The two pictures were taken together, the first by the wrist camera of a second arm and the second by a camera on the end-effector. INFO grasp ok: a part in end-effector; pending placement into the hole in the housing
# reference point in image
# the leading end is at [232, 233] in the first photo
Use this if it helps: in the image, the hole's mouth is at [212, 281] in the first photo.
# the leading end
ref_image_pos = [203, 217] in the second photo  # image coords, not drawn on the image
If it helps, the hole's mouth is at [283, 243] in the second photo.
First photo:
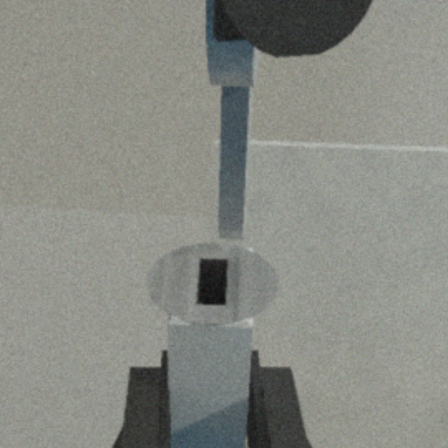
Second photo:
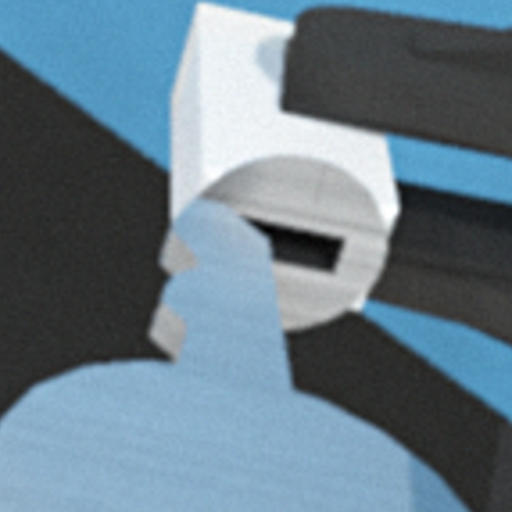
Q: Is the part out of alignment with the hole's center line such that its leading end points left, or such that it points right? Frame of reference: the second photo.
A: Left

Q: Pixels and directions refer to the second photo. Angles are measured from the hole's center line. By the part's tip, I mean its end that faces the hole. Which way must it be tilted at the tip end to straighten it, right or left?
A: right

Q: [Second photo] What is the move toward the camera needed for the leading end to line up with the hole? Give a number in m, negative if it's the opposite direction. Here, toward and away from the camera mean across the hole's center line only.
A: -0.0035

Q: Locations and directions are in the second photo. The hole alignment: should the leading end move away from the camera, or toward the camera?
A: Away

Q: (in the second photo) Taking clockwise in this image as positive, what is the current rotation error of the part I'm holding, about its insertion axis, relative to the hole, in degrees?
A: +3°

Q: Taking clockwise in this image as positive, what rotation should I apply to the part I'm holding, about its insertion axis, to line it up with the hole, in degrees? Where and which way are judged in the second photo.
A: -3°
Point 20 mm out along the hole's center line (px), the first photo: [216, 92]
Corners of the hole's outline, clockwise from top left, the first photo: [199, 258], [228, 259], [226, 306], [195, 305]
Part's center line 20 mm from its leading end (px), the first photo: [239, 47]
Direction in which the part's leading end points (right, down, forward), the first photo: [0.01, 0.73, 0.68]
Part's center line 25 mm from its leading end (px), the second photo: [231, 476]
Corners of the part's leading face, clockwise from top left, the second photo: [193, 197], [226, 205], [213, 237], [181, 229]
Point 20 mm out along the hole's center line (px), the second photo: [301, 438]
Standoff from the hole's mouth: 0.0019 m
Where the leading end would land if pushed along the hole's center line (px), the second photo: [203, 201]
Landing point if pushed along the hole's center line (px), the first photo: [232, 248]

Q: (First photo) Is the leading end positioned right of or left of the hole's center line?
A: Right

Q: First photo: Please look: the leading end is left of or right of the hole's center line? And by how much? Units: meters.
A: Right, 0.0019 m

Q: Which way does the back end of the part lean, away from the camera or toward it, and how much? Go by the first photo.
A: Toward the camera, 3 degrees.
